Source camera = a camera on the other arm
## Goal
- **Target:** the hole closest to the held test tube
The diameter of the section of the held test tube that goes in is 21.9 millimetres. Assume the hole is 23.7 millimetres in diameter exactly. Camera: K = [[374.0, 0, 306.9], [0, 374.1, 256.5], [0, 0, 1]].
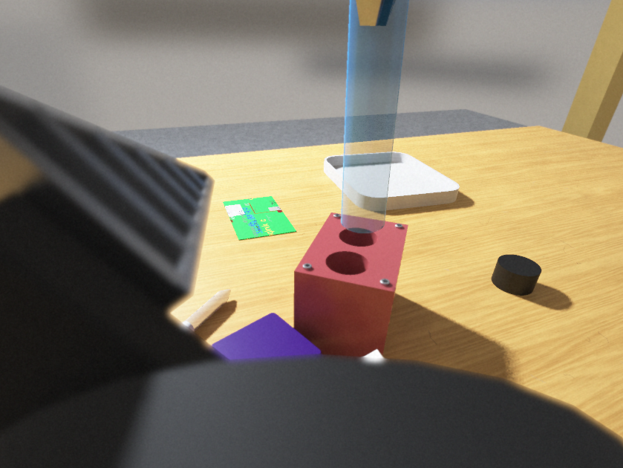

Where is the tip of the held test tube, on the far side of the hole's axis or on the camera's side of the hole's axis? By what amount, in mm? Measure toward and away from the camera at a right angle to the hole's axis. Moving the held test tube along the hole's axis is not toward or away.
0.6 mm to the camera's side
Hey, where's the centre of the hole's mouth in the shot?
[347, 262]
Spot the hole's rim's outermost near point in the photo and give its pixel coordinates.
[345, 274]
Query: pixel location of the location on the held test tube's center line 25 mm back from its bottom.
[366, 176]
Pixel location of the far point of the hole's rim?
[348, 251]
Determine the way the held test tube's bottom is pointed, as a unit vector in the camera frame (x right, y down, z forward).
[0.01, 0.85, 0.53]
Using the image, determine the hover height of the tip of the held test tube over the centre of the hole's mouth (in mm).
24.4
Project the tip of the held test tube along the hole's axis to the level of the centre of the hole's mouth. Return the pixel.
[357, 264]
